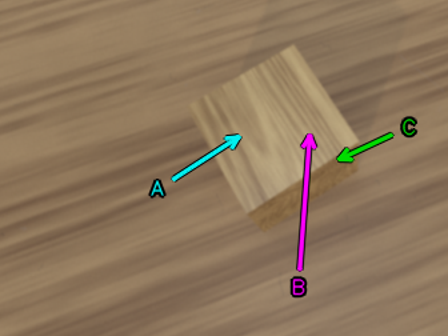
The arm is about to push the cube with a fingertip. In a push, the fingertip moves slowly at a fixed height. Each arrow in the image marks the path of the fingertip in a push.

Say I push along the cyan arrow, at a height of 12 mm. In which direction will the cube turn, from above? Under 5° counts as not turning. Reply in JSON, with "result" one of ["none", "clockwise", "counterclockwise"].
{"result": "clockwise"}

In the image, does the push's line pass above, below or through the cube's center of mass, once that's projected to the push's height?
Above it

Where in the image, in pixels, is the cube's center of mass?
(278, 141)

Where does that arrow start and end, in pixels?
From (174, 178) to (238, 137)
